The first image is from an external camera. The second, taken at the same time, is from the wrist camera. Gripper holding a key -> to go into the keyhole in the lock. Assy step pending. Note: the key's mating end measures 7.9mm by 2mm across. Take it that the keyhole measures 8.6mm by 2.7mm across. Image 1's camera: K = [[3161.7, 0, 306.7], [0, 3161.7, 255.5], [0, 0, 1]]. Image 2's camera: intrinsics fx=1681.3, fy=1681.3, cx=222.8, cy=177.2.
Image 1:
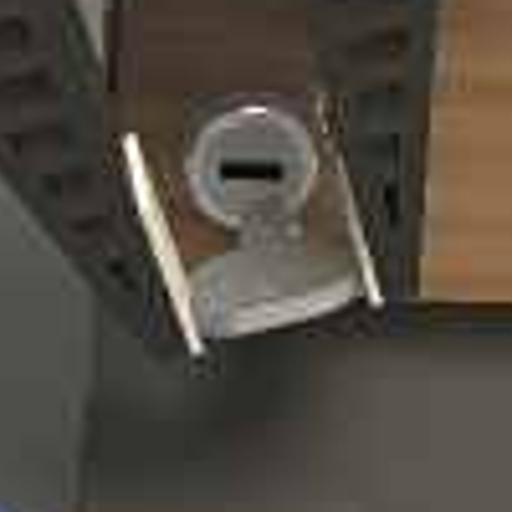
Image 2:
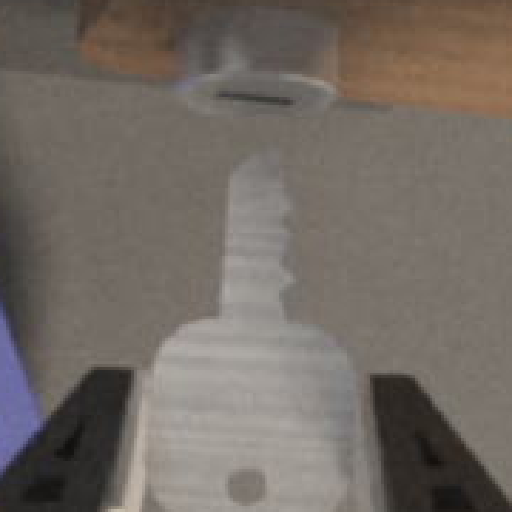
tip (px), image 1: (270, 201)
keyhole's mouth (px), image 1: (251, 171)
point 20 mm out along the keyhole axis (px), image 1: (262, 227)
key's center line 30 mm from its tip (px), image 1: (275, 284)
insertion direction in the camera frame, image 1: [-0.08, -0.38, 0.92]
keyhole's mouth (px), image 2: (255, 97)
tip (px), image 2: (268, 153)
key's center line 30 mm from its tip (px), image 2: (249, 433)
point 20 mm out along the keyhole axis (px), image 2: (251, 283)
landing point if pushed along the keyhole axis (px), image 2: (269, 105)
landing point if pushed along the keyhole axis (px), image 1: (268, 187)

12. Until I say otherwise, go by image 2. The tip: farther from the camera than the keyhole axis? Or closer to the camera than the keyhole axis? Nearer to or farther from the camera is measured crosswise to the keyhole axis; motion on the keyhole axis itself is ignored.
farther

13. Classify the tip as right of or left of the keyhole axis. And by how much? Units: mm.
right, 2 mm

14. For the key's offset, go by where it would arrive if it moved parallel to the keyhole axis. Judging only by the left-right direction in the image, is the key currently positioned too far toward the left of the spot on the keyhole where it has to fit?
No

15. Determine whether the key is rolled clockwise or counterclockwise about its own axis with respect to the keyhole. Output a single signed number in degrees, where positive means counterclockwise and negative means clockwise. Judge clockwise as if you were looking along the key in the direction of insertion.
19

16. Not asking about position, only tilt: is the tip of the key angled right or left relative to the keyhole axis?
right

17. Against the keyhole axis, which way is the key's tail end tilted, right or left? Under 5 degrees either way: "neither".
neither
